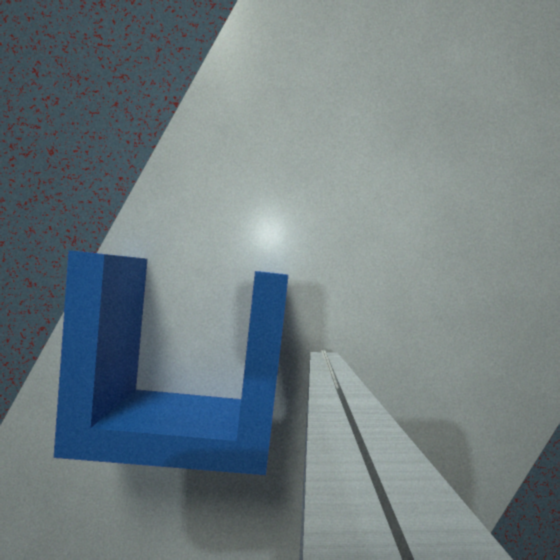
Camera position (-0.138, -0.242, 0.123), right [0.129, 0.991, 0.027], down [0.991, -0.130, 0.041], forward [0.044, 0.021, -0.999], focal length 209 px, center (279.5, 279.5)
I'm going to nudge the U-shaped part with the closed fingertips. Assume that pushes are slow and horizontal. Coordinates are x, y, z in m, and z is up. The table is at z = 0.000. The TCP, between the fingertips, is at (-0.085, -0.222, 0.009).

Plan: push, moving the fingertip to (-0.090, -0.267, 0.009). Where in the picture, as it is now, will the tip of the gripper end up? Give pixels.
(241, 363)

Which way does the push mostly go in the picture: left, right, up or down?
left

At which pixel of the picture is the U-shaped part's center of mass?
(183, 372)

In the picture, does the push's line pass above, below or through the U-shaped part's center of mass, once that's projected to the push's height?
Through it

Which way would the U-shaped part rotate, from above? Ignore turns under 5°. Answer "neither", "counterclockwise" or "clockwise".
neither
